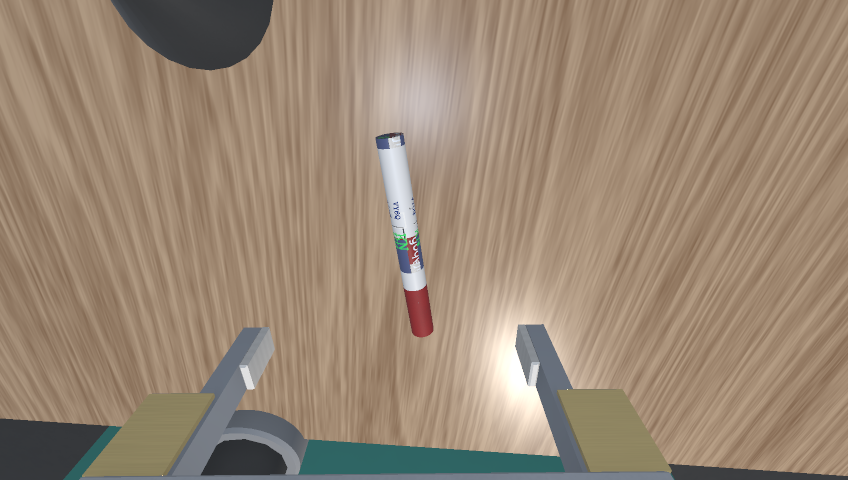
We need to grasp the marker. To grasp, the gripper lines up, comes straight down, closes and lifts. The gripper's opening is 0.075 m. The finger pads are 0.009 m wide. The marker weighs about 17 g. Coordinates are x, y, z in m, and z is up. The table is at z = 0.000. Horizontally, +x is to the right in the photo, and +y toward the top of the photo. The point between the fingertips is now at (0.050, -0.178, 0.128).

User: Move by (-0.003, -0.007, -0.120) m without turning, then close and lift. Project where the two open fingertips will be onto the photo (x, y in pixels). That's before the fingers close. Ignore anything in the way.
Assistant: (343, 212) and (465, 211)

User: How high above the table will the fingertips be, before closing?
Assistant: 0.009 m

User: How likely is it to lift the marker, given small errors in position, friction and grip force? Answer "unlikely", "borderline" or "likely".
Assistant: borderline

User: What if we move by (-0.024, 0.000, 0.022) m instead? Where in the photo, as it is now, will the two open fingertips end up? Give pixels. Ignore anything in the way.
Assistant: (144, 396) and (439, 393)

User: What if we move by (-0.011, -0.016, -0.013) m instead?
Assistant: (263, 348) and (472, 346)

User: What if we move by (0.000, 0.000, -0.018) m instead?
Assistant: (290, 302) and (503, 300)

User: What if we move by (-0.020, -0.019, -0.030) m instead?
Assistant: (259, 322) and (444, 320)
